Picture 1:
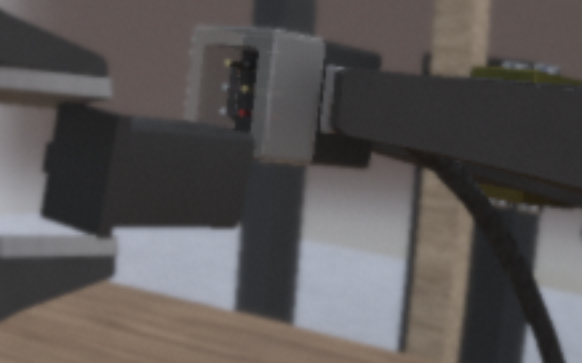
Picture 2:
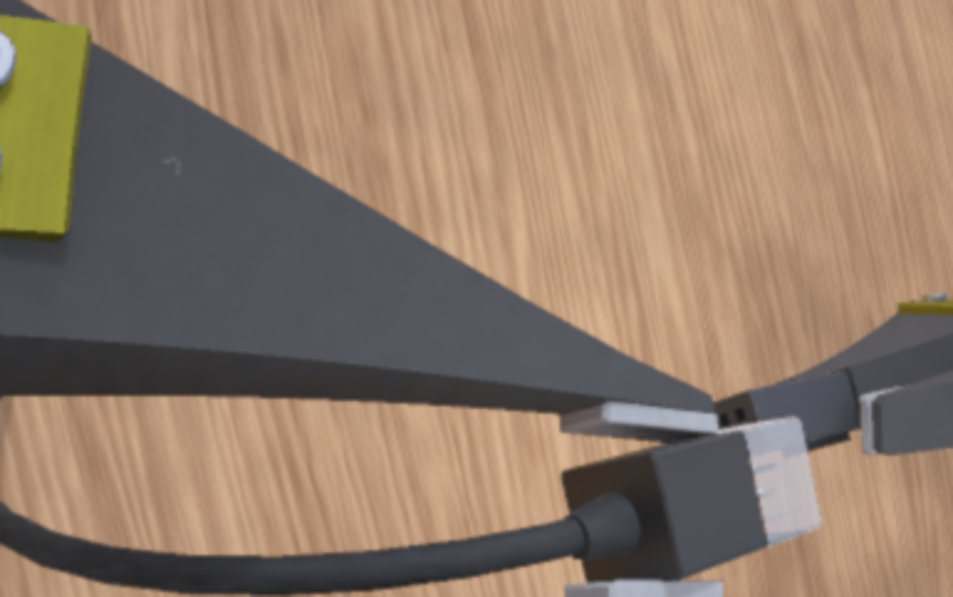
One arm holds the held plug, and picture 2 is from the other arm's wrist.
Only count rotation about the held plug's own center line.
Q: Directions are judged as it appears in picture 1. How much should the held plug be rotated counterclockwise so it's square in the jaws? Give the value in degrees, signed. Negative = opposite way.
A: 17.3

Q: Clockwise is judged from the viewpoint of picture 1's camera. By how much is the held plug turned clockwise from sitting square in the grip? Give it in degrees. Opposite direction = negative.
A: 17.3

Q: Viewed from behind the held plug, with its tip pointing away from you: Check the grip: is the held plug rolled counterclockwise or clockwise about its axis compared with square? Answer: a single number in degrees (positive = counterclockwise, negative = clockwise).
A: -17.3

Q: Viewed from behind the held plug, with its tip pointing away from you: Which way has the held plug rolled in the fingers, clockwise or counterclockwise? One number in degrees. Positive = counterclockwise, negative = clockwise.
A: -17.3
